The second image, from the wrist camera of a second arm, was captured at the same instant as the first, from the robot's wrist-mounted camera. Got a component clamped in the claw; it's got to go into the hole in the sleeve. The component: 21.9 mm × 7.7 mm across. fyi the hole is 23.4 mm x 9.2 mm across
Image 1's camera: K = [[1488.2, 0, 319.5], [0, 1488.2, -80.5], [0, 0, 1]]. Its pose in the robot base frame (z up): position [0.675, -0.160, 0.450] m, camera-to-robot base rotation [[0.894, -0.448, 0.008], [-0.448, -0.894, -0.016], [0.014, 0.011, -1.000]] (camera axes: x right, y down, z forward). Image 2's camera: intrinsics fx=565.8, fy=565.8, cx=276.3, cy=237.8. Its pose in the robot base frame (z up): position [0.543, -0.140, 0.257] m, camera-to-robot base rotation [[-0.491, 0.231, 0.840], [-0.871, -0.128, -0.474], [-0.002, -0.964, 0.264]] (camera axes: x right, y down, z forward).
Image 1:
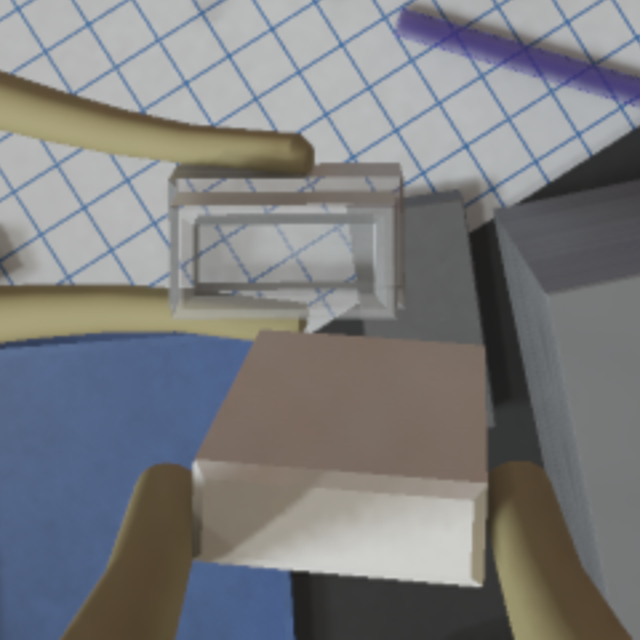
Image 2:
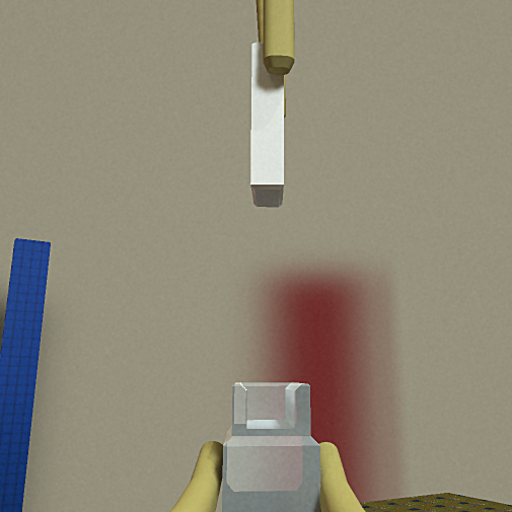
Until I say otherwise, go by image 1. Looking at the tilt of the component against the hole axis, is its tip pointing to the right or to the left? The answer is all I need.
Right
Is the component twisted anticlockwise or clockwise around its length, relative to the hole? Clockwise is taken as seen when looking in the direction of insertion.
Clockwise
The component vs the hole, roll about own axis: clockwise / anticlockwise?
Clockwise
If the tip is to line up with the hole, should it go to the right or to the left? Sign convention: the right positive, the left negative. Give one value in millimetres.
-10.1
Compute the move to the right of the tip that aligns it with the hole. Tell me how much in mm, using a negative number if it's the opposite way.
-10.1
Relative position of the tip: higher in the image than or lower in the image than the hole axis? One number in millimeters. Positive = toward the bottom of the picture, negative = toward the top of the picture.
0.1
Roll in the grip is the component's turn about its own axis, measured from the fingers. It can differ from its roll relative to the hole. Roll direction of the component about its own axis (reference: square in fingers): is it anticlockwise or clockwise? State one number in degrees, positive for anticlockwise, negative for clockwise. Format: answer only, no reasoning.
-3
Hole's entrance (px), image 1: [283, 262]
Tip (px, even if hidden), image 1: [370, 373]
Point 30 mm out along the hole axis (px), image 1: [273, 329]
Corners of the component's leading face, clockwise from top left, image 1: [271, 336], [473, 351], [471, 409], [268, 394]
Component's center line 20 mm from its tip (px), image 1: [354, 446]
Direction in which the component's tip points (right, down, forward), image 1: [0.10, -0.01, 0.99]
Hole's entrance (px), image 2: [268, 383]
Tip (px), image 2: [267, 198]
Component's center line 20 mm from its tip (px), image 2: [268, 122]
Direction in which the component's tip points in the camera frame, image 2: [0.00, 0.99, -0.15]
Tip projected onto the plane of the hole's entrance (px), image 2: [267, 382]
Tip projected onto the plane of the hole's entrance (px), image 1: [362, 263]
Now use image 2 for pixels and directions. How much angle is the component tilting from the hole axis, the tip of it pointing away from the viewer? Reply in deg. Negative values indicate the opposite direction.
5
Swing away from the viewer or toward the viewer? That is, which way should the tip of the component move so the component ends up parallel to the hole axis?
Toward
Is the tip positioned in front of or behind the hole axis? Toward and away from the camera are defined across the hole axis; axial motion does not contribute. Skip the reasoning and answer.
Behind
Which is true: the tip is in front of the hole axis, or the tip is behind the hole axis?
Behind
